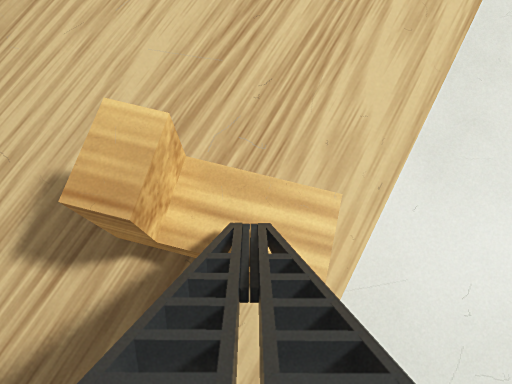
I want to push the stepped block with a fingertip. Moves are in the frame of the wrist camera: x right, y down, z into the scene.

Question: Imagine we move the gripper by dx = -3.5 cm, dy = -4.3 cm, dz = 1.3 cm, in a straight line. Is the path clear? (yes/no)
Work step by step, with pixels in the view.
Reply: Path of the gripper's tip: [250, 229] to [157, 111]
Height above the table: 2.4 cm to 2.4 cm
After 2.5 cm, a finger hits the stepped block at [139, 190].
Answer: no

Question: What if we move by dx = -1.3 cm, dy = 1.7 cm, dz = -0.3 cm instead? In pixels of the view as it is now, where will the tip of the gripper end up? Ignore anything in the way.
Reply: [209, 280]

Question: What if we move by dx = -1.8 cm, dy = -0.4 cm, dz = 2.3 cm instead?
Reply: [205, 214]

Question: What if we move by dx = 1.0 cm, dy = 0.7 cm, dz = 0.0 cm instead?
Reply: [280, 250]

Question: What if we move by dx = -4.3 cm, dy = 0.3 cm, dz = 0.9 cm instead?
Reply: [132, 235]

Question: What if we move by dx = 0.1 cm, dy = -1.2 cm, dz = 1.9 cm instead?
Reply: [252, 194]
